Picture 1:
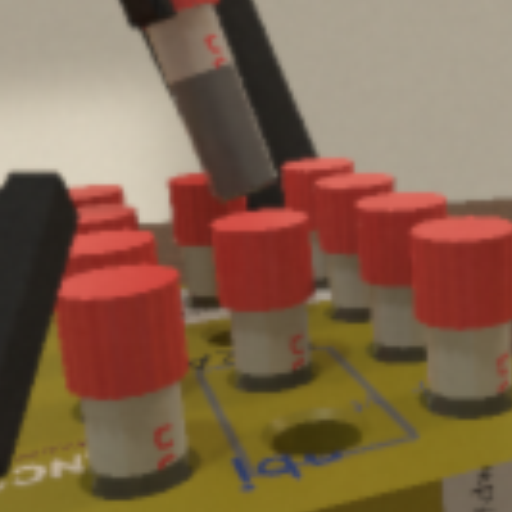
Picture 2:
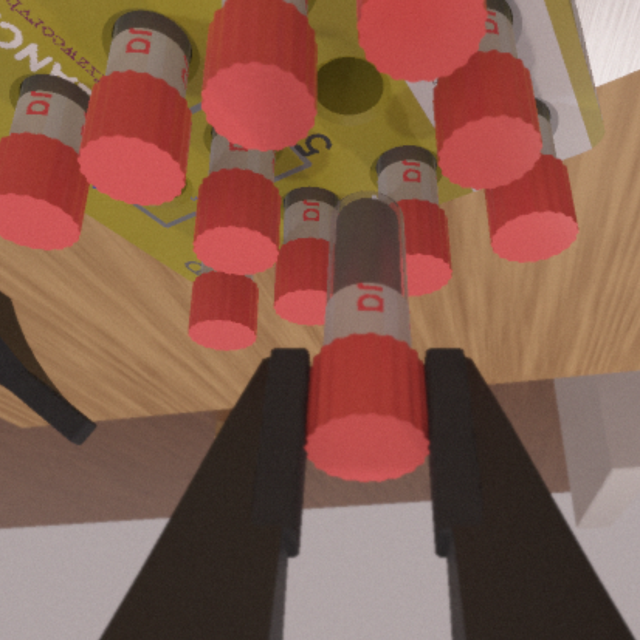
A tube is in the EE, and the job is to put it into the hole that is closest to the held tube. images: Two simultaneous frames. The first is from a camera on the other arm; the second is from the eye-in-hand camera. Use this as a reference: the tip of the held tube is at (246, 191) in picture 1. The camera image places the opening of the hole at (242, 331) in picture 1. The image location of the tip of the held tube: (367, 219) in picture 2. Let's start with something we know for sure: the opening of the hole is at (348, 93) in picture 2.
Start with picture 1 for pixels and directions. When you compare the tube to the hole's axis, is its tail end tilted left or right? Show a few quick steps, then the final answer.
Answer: Tip at (246, 191)
30 mm back along its center line: (193, 54)
If it were straight, that would be at (232, 46)
The difference has a component of 39.6 px left
At about 5.0 px/mm, that's 39.6 / 5.0 = 7.9 mm
Its tail end leans asin(7.9 / 30) = 15° that way, so its tip points right
So: Left

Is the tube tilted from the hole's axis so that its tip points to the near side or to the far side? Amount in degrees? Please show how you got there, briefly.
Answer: If it were straight, the tube would be seen about 80° from end-on
It's seen about 84° from end-on
Its tail end leans 84 - 80 = 4° to the far side, so its tip points to the near side
So: Near side, 4°

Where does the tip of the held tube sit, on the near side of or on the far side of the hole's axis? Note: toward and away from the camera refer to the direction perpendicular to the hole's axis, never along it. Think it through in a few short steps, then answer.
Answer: Picture 1: tip at (246, 191), hole at (242, 331)
Picture 2: tip at (367, 219), hole at (348, 93)
Let g be the gap along the axis, d the offset away from picture 1's camera, and s the offset to the right in picture 1
s ≈ 3.7 mm
In picture 1 it looks 29.0 mm out along the axis: 0.95 g + 0.32 d = 29.0
In picture 2 it looks 3.3 mm across the axis (right is positive): 0.95 d + 0.33 s = 3.3
Solving: g = 29.8 mm, d = 2.2 mm
So: Far side

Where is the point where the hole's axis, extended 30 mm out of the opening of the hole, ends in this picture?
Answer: (228, 194)

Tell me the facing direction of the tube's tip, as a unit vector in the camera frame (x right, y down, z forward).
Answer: [0.33, 0.92, 0.19]

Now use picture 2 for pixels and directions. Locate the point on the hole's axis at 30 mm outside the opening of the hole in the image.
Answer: (350, 210)

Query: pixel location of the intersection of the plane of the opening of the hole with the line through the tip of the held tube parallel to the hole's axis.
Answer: (364, 103)

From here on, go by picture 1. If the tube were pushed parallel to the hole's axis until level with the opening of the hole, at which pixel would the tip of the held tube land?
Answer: (259, 326)

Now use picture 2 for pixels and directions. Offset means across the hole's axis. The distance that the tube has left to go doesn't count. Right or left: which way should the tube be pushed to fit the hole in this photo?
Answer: It should be pushed to the left.

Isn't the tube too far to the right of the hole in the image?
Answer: Yes
